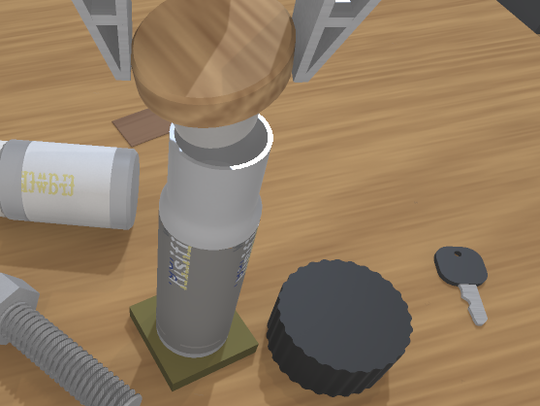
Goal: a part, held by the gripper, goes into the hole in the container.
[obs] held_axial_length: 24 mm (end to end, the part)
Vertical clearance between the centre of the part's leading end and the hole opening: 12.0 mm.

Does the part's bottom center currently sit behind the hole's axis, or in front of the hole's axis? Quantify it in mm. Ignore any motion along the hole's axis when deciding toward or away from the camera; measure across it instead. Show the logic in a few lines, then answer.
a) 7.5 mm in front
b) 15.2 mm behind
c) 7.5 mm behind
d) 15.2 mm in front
Bottom at [215, 114], hole at [220, 133]
Gap along the axis ≈ 12.0 mm
Pushed straight in, it lands at [210, 149]
Its miss has a component of 17.2 px toward the viewer
Scale that way ≈ 2.29 px/mm
Offset = 17.2 / 2.29 = 7.5 mm
Final answer: a
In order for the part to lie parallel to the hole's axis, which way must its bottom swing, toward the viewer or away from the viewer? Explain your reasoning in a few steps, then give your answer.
If it were straight, the part would be seen about 53° from end-on
It's seen about 44° from end-on
Its top leans 53 - 44 = 9° toward the viewer, so its bottom points away from the viewer
Final answer: toward
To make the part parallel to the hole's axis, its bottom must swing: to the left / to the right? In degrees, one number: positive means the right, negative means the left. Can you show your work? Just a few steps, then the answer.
Bottom at [215, 114]
20 mm back along its center line: [211, 52]
If it were straight, that would be at [224, 43]
The difference has a component of 11.9 px to the left
At about 4.23 px/mm, that's 11.9 / 4.23 = 2.8 mm
Its top leans asin(2.8 / 20) = 8° that way, so its bottom points to the right
Final answer: -8
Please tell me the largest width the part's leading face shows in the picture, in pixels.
85
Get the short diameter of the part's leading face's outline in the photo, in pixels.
64
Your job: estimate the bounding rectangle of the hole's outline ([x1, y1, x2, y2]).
[174, 103, 267, 166]
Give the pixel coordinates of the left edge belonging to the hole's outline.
[174, 128]
